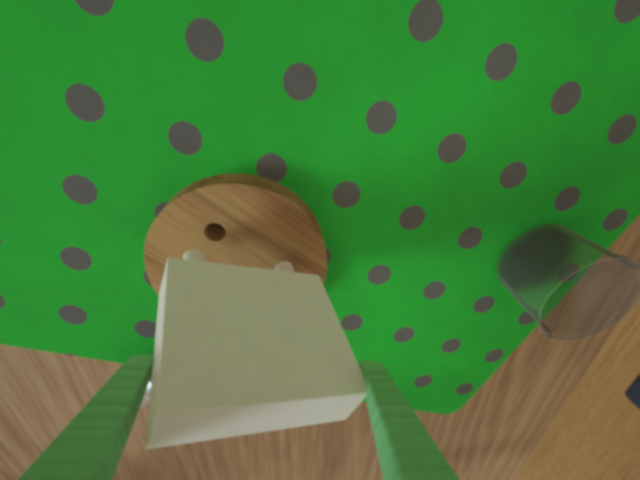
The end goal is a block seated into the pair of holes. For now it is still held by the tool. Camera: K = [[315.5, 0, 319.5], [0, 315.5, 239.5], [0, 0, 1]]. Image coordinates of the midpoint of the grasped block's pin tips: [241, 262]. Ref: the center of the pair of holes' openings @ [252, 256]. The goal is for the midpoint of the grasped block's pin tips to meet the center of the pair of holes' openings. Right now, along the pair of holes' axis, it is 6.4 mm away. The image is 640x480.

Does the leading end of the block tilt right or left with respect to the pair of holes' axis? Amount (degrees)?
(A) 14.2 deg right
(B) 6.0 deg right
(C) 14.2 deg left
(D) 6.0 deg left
C
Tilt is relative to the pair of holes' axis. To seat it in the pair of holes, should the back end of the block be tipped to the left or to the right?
left
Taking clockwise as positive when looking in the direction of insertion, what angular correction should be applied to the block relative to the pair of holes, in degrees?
18.8°
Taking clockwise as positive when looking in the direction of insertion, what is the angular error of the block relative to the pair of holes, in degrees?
-18.8°
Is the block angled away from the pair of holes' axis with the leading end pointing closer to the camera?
yes
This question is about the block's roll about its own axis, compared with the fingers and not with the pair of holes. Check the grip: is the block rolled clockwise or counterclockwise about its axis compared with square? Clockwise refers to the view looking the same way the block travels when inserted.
clockwise
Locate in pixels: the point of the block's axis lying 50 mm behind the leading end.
[261, 362]
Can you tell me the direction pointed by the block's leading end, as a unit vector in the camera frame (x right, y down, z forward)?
[-0.31, -0.61, 0.73]
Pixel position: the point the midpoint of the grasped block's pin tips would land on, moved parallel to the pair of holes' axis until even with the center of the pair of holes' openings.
[243, 254]
